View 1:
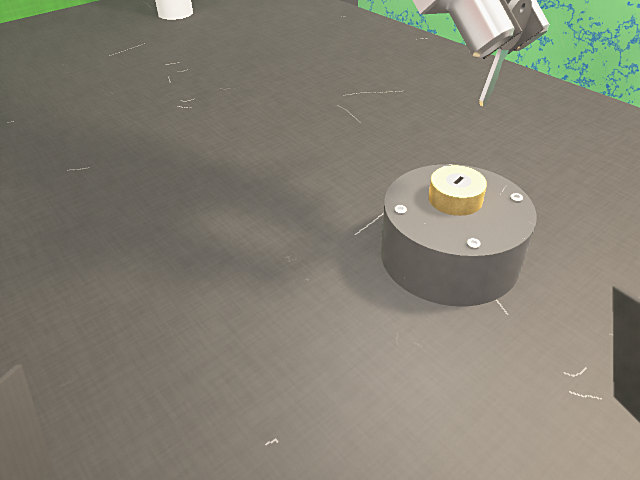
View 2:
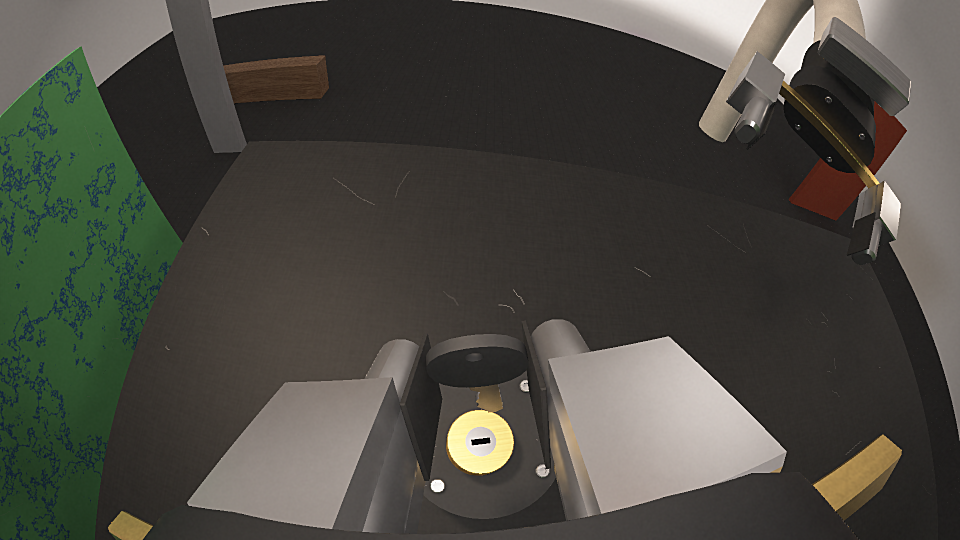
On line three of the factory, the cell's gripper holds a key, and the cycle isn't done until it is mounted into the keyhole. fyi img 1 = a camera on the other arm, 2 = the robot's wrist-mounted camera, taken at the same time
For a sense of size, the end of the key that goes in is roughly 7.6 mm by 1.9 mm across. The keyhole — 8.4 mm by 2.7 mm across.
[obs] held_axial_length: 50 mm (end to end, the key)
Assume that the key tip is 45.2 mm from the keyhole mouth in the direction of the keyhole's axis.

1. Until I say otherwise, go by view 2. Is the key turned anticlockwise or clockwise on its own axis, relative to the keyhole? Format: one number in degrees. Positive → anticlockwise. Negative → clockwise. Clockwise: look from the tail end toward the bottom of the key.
-3
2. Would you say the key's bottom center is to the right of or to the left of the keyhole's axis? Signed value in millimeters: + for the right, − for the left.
-2.0
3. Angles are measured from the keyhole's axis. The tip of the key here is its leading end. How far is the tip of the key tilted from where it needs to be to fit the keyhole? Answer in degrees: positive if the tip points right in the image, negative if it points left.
+13°
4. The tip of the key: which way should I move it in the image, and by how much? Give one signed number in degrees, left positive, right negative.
13°
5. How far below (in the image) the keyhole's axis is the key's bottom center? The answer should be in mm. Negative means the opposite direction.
-4.2
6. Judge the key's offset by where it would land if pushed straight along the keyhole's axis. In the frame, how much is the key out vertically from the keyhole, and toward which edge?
4.2 mm, toward the top edge
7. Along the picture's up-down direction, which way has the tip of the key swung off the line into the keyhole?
Downward
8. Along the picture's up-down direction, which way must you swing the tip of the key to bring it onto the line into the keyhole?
Upward
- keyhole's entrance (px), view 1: (458, 180)
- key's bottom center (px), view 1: (482, 105)
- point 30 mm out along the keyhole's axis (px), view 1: (467, 131)
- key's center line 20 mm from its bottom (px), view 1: (497, 64)
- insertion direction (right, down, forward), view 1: [0.02, 0.75, 0.66]
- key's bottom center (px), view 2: (491, 409)
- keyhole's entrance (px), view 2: (480, 441)
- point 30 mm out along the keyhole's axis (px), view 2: (490, 430)
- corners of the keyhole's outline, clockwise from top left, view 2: (470, 439), (489, 437), (490, 443), (471, 445)
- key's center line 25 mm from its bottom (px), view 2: (483, 383)
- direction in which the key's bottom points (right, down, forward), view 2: [0.11, 0.61, 0.78]
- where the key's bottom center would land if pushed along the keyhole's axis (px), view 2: (476, 432)
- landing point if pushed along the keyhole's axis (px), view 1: (467, 182)
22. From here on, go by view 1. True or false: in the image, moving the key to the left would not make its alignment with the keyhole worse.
True
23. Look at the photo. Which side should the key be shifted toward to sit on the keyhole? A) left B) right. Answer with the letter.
A
